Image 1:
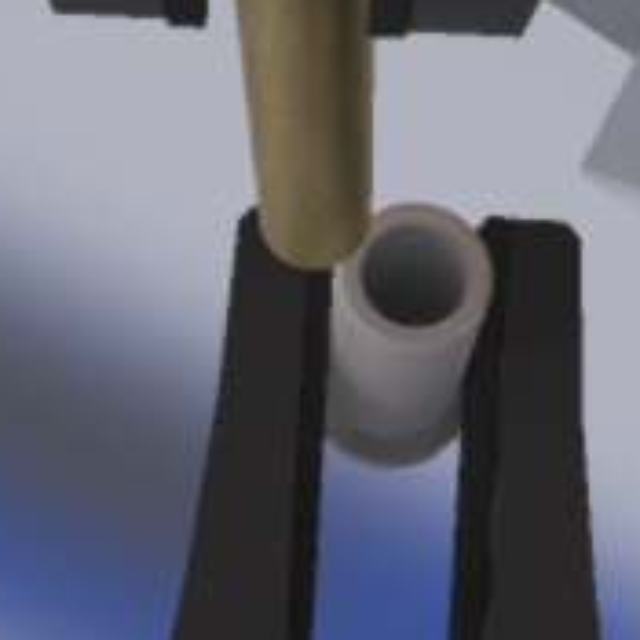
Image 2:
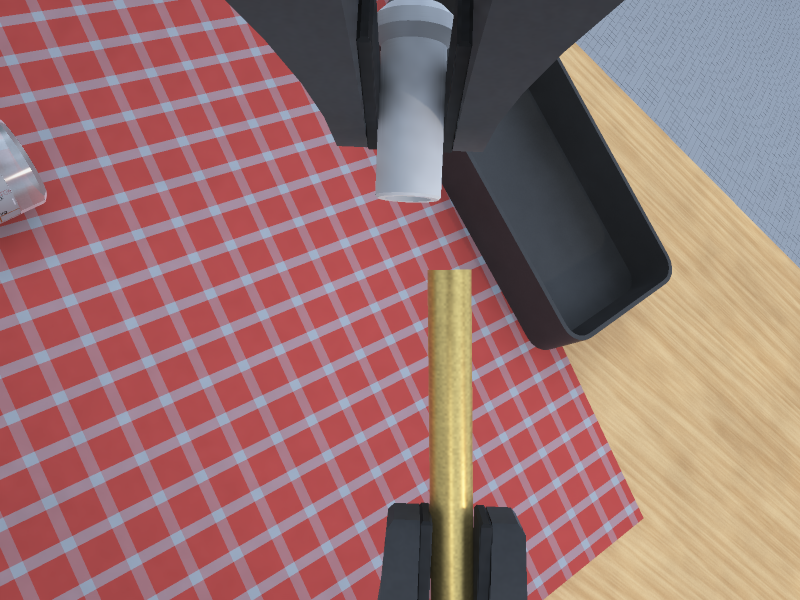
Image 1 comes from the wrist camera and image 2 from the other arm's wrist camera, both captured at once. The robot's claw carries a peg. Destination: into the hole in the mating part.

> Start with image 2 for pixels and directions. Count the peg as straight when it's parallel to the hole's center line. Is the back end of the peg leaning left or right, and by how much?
Right, 3°

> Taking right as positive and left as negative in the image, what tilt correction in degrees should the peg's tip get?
3°
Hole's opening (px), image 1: (415, 274)
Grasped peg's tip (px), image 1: (315, 216)
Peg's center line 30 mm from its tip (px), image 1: (305, 10)
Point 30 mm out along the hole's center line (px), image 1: (457, 102)
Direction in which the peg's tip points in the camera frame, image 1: [0.06, 0.19, 0.98]
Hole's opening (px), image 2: (407, 199)
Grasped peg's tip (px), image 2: (449, 269)
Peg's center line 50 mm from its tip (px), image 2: (451, 579)
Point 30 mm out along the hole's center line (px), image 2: (400, 387)
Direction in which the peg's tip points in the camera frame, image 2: [-0.01, -1.00, -0.05]
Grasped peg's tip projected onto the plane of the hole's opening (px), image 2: (452, 200)
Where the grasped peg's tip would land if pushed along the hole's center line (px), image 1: (309, 271)
